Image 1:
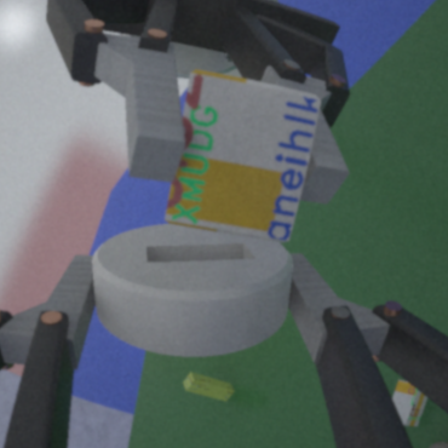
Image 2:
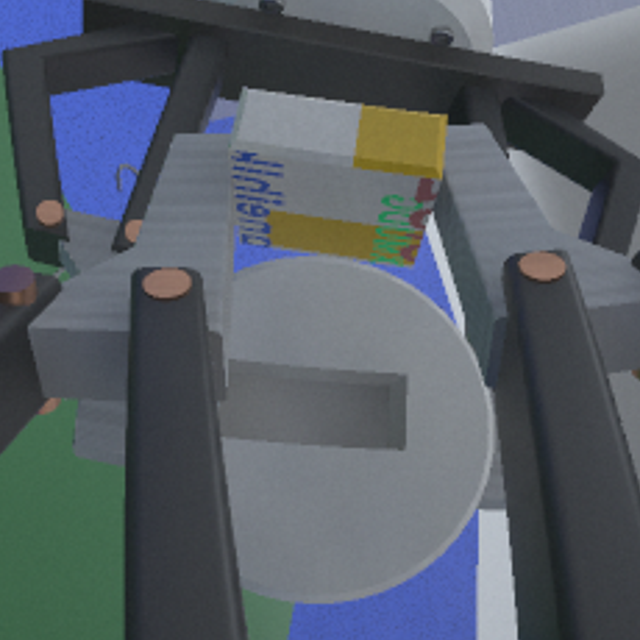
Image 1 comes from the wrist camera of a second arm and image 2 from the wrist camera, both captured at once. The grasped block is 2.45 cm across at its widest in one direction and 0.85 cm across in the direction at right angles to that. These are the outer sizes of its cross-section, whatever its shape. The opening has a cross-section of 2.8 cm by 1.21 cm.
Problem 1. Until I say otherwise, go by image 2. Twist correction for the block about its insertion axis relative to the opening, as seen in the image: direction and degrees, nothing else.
counterclockwise 6°
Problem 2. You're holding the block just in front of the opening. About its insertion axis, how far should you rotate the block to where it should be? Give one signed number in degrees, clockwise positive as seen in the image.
-6°
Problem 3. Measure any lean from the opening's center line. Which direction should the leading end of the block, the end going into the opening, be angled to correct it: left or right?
left
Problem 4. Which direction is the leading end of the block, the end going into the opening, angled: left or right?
right
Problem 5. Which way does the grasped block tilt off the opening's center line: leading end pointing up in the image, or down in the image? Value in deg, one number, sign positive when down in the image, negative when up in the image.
3
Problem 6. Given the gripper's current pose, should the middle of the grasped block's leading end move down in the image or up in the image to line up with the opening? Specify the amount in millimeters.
down, 23.2 mm
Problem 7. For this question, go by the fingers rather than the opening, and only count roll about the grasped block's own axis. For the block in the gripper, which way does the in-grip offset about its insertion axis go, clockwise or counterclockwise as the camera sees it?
clockwise
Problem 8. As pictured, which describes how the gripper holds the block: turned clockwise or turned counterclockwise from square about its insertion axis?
It's held turned clockwise from square.
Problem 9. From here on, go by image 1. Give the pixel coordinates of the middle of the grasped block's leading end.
(225, 228)
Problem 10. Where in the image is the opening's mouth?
(199, 252)
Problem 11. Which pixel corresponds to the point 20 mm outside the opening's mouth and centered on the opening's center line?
(200, 178)
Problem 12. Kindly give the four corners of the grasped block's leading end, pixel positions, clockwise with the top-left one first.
(170, 213), (275, 231), (282, 242), (168, 223)
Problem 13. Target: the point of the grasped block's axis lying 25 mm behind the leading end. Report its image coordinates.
(250, 103)
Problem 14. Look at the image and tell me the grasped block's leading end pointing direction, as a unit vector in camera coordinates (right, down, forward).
[-0.17, 0.96, 0.24]
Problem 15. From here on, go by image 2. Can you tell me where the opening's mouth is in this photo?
(314, 406)
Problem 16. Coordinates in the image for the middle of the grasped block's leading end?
(329, 231)
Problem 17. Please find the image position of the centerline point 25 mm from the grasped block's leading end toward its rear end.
(338, 146)
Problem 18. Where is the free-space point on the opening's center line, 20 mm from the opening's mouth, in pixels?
(345, 382)
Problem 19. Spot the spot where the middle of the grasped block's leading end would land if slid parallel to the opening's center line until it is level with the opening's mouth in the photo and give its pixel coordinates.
(311, 261)
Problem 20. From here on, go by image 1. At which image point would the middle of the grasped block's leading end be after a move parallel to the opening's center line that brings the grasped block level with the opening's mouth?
(222, 289)
